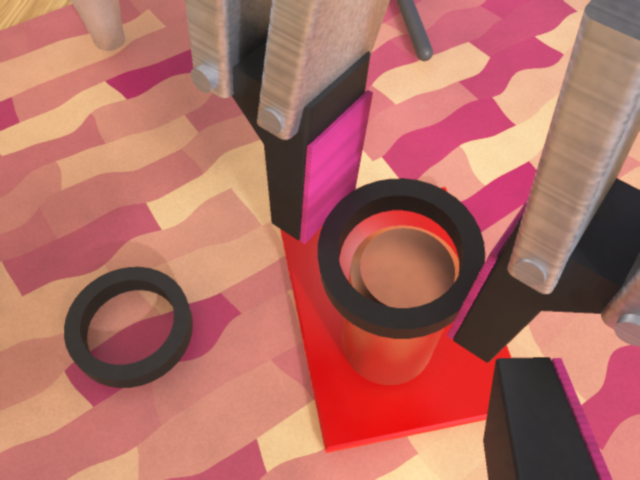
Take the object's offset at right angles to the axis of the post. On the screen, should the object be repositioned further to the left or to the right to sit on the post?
It should be repositioned further to the right.
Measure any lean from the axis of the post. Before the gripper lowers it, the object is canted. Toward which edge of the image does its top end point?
Left
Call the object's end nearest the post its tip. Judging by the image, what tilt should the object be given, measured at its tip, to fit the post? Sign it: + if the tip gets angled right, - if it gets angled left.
-3°
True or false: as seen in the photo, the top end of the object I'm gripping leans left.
True
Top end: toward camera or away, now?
toward
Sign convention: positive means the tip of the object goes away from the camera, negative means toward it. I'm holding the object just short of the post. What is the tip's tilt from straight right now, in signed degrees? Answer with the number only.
7
